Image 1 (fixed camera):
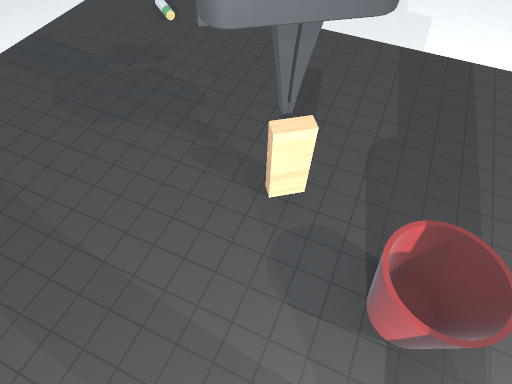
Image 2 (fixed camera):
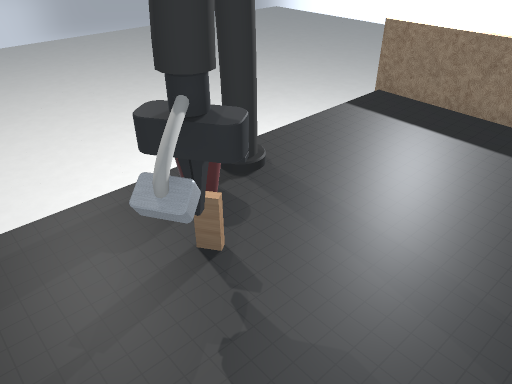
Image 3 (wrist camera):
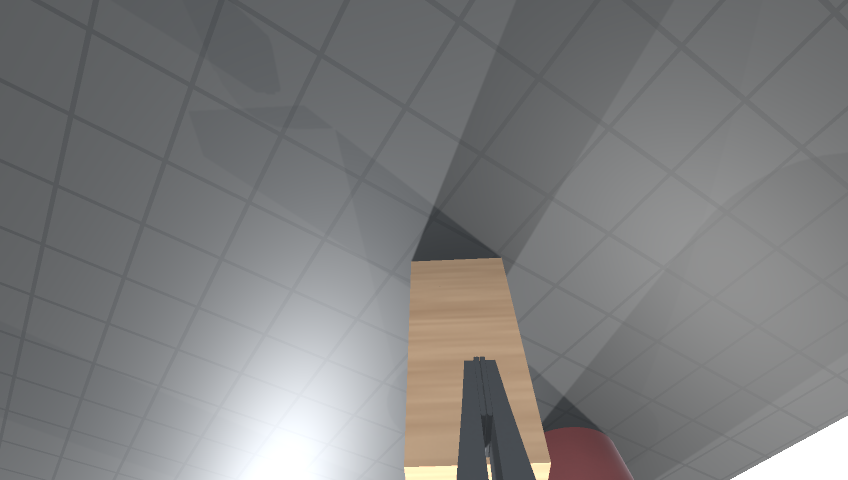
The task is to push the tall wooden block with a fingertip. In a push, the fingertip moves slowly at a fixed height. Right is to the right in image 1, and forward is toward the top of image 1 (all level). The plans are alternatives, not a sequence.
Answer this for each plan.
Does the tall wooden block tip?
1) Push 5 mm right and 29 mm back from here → Yes
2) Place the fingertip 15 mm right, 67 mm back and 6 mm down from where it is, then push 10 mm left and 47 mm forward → Yes
